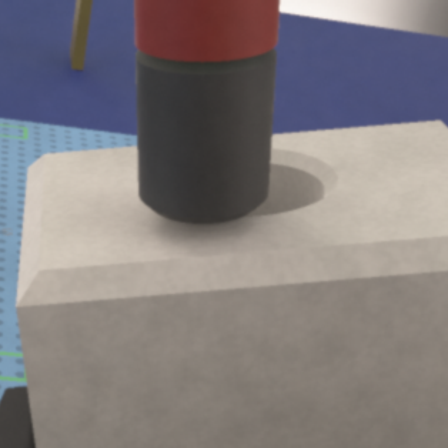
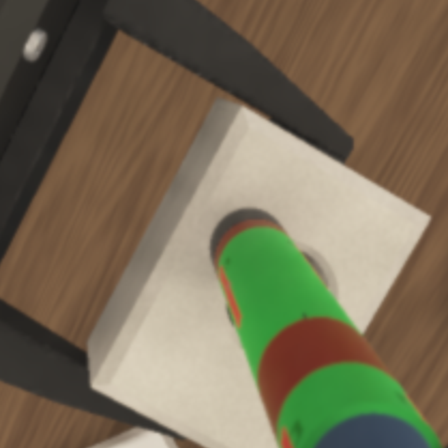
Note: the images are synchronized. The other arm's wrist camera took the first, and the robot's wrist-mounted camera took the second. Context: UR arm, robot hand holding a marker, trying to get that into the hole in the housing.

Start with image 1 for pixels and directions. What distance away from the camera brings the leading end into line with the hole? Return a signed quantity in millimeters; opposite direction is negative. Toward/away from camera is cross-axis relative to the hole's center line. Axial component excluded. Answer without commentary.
9.5
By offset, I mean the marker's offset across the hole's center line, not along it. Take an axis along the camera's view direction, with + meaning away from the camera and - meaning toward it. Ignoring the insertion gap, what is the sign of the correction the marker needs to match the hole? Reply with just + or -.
+
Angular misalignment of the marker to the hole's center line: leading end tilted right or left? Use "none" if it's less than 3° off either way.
none
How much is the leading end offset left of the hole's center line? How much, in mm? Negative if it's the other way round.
3.8
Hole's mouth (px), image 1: (241, 179)
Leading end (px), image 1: (202, 201)
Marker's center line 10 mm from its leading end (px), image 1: (204, 94)
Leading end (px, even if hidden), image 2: (247, 246)
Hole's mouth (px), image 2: (279, 300)
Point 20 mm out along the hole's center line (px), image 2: (298, 323)
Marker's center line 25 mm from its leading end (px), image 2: (262, 273)
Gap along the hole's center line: 1.6 mm
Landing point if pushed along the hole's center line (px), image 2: (246, 245)
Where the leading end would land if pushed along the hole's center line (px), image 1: (203, 217)
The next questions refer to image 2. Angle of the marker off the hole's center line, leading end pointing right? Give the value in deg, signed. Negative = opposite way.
2.2
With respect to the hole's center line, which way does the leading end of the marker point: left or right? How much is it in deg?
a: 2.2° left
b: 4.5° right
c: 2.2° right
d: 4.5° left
c
